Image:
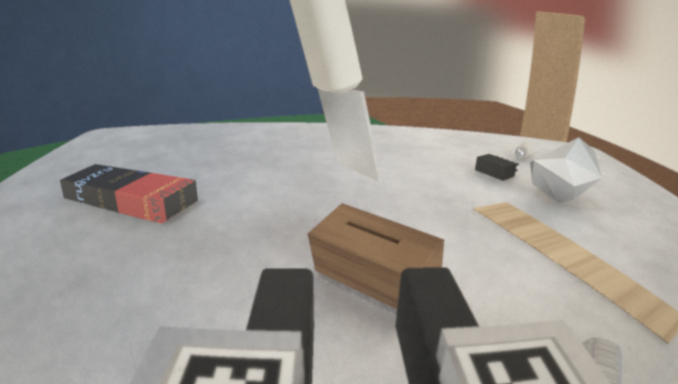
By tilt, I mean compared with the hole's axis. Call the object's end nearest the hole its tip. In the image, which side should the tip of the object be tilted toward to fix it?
Left
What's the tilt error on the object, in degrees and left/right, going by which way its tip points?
6° right
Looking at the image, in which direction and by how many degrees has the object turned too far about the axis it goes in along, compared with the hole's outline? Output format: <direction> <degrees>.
clockwise 15
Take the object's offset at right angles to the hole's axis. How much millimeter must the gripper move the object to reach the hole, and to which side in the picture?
3.0 mm to the right
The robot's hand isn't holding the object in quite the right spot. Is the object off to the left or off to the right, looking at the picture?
It's off to the left.
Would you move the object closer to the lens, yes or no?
Yes
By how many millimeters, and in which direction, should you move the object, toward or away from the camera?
1.8 mm toward the camera
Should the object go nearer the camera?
Yes
